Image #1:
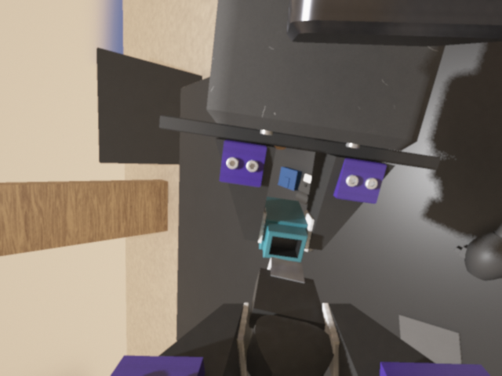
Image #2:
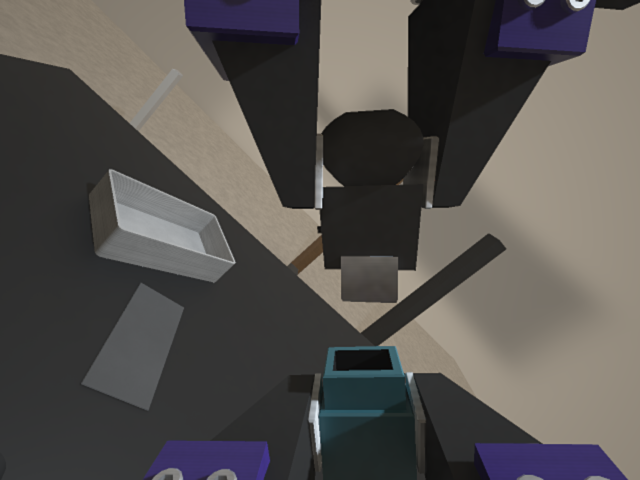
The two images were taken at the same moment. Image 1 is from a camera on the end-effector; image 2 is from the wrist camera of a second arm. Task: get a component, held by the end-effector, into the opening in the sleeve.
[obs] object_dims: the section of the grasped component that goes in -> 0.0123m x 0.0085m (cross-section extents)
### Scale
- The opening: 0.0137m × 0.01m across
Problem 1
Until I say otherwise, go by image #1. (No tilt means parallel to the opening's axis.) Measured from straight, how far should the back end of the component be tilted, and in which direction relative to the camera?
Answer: 2.5°, toward the camera
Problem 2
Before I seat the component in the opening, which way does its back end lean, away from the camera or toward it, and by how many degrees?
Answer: Away from the camera, by 2.5 degrees.
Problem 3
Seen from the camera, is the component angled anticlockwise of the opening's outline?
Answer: No
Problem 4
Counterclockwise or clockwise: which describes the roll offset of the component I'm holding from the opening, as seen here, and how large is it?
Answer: Clockwise, 3.7°.
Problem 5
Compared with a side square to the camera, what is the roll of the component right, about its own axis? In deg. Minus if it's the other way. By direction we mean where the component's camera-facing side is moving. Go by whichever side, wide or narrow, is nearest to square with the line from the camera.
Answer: 17.2
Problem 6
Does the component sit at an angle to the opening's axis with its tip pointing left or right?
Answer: Right
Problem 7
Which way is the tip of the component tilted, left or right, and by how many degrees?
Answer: Right, 4.3 degrees
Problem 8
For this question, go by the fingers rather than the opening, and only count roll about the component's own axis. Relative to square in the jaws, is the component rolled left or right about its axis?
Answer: Right
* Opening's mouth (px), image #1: [285, 247]
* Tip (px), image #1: [283, 267]
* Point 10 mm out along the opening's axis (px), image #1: [287, 261]
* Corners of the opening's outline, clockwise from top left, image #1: [272, 235], [302, 240], [297, 258], [268, 254]
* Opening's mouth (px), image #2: [362, 359]
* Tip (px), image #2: [369, 297]
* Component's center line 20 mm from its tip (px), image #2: [369, 211]
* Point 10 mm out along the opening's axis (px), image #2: [359, 319]
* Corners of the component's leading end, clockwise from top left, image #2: [345, 293], [393, 294], [396, 303], [342, 301]
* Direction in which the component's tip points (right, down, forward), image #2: [0.01, 1.00, 0.07]
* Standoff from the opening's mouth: 15.5 mm
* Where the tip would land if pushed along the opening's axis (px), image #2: [372, 360]
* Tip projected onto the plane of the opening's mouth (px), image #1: [279, 245]
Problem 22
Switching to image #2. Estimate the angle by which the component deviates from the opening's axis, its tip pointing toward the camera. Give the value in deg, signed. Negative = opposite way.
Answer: 3.8
